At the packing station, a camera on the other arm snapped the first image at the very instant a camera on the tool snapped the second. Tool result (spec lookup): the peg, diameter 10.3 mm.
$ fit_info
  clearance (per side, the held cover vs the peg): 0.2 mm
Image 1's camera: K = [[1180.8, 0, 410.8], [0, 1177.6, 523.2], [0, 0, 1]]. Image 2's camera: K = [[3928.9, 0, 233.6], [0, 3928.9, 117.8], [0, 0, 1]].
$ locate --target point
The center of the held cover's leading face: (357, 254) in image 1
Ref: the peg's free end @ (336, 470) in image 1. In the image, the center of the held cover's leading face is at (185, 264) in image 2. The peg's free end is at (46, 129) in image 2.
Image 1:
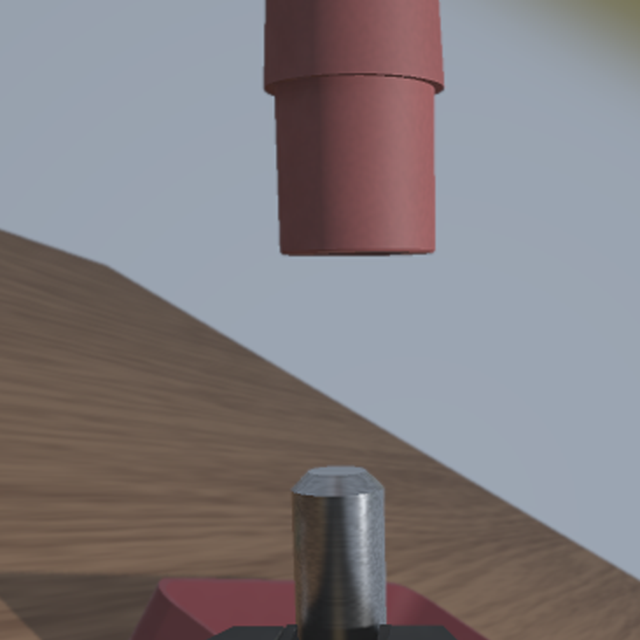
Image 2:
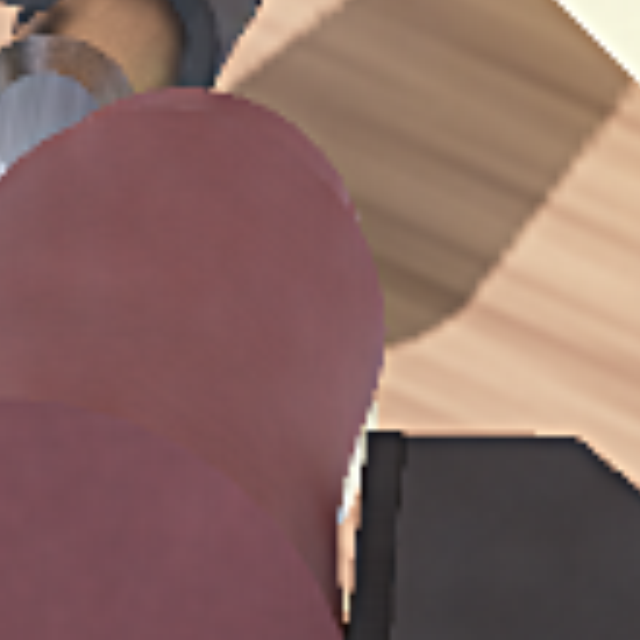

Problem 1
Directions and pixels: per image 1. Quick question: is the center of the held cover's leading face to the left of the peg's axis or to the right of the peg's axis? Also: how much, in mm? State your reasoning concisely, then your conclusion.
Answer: Leading end at (357, 254), peg at (336, 470)
Gap along the axis ≈ 23.8 mm
Pushed straight on, it lands at (362, 457)
Its miss has a component of 25.8 px to the right
Scale that way ≈ 8.67 px/mm
Offset = 25.8 / 8.67 = 3.0 mm
So: right, 3.0 mm
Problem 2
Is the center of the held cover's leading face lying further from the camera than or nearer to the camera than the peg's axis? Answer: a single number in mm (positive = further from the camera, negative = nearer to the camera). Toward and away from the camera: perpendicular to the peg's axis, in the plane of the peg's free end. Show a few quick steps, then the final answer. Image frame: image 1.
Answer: Leading end at (357, 254), peg at (336, 470)
Gap along the axis ≈ 23.8 mm
Pushed straight on, it lands at (362, 457)
Its miss has a component of 12.7 px further from the camera
Scale that way ≈ 1.31 px/mm
Offset = 12.7 / 1.31 = 9.7 mm
So: +9.7
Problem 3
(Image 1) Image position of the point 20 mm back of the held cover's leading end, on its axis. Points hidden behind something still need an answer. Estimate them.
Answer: (353, 71)
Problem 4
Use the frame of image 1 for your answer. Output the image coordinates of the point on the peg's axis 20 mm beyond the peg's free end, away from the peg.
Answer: (332, 288)
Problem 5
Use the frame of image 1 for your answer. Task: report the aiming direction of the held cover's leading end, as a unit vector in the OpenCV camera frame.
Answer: [0.01, 0.98, 0.19]
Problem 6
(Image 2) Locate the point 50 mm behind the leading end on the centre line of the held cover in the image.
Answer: (104, 483)
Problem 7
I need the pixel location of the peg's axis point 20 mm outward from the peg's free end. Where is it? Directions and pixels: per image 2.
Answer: (4, 179)
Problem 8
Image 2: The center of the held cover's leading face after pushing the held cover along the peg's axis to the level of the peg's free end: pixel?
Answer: (215, 196)
